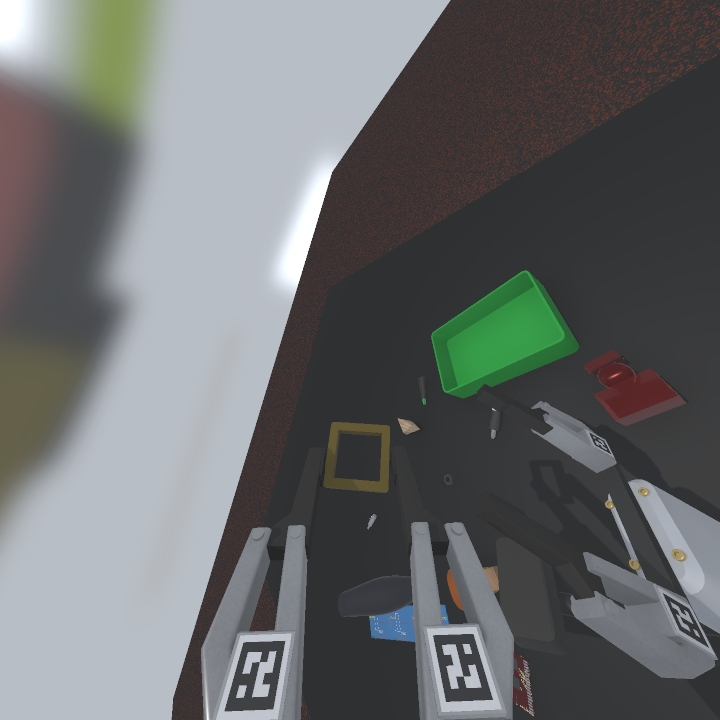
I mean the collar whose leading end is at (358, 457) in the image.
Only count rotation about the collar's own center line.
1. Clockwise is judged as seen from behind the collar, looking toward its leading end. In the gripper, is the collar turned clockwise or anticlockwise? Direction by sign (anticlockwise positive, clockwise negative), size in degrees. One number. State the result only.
-6.0

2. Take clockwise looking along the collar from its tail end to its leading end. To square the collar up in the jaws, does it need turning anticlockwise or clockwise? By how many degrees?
anticlockwise, 6.0°

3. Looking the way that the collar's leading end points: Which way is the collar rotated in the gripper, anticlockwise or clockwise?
clockwise

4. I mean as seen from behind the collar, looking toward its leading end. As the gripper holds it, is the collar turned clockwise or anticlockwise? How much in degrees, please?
clockwise, 6.0°
